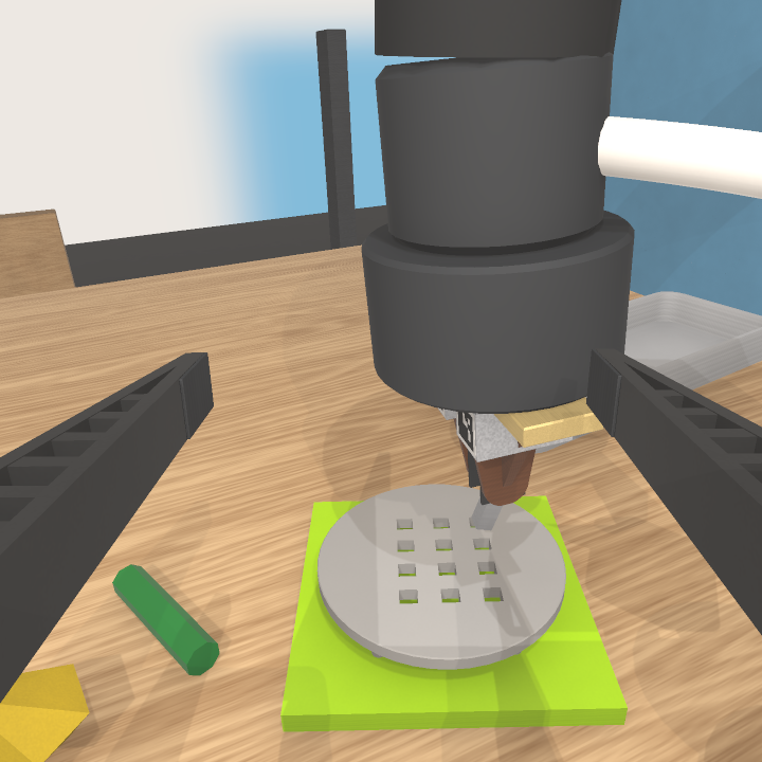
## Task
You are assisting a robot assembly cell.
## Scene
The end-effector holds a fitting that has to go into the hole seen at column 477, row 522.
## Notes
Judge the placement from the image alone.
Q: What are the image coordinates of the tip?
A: (481, 524)
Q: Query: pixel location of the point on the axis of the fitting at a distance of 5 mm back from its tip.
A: (485, 514)
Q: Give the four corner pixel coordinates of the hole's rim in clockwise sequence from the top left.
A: (468, 517), (484, 516), (486, 527), (470, 527)
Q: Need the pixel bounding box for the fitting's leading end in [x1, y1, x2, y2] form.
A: [471, 517, 491, 530]
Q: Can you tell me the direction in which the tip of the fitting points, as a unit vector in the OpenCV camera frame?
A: [-0.25, 0.84, 0.47]
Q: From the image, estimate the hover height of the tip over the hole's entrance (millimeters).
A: 18
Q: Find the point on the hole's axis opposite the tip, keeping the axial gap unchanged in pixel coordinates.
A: (479, 487)
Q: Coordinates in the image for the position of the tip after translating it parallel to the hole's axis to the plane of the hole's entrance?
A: (479, 560)
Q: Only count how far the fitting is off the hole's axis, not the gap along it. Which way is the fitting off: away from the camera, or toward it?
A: toward
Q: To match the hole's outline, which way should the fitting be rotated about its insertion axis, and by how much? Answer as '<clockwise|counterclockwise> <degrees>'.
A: clockwise 10
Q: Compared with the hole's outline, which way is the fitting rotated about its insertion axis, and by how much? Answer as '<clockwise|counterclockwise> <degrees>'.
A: counterclockwise 10
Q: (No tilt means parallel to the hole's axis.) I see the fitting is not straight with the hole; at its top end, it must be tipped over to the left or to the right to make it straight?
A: It must be tipped to the left.
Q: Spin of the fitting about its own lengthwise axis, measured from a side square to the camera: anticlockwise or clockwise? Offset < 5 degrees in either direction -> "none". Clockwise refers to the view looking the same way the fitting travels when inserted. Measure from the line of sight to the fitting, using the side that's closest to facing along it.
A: anticlockwise
